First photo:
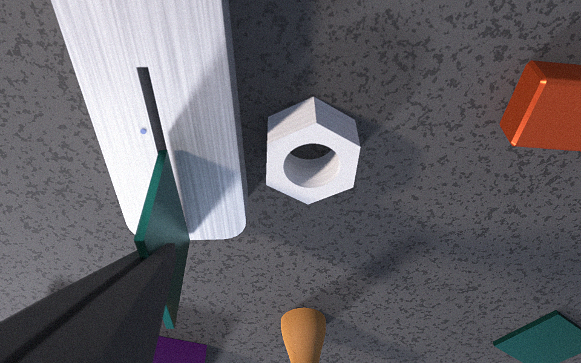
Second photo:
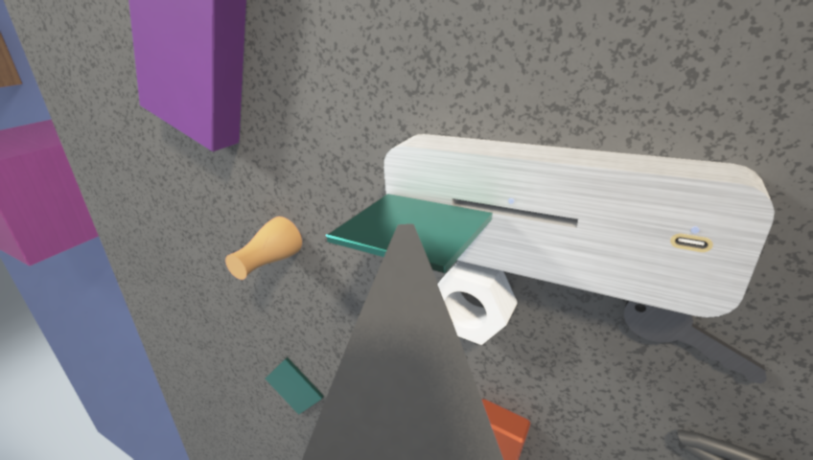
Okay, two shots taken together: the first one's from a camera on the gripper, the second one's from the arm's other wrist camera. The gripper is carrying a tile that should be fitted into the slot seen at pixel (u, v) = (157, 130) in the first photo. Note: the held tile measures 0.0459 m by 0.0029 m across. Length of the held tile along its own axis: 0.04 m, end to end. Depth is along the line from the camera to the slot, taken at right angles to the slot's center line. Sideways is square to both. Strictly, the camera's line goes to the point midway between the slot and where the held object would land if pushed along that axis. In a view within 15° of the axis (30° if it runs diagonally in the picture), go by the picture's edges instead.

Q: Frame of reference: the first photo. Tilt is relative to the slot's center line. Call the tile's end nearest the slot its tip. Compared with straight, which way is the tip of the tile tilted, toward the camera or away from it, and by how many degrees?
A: Toward the camera, 2°
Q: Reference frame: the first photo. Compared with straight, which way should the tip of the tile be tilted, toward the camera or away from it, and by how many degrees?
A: Away from the camera, 2°
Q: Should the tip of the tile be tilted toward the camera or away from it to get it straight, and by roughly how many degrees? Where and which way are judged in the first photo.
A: Away from the camera, 2°
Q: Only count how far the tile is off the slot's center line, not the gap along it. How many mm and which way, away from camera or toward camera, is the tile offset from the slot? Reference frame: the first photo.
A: 26 mm away from the camera.
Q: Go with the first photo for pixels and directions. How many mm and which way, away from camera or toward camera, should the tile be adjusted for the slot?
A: 26 mm toward the camera.
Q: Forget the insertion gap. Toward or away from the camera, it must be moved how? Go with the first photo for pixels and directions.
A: Toward the camera
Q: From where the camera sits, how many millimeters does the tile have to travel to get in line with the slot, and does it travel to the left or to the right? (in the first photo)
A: 12 mm, to the left
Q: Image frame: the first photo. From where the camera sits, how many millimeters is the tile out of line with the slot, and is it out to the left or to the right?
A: 12 mm, to the right
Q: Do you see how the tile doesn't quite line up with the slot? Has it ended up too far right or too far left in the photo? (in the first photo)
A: It's ended up too far right.
